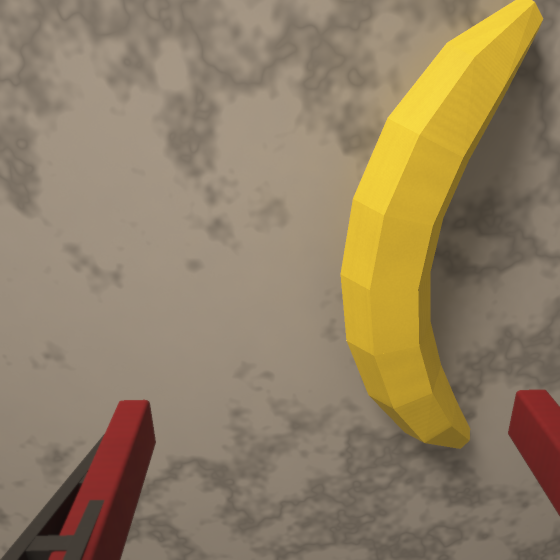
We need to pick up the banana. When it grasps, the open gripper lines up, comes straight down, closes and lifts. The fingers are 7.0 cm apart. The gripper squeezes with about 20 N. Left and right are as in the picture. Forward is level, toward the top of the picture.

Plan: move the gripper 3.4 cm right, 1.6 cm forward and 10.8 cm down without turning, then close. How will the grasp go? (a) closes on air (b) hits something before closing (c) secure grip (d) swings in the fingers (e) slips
c
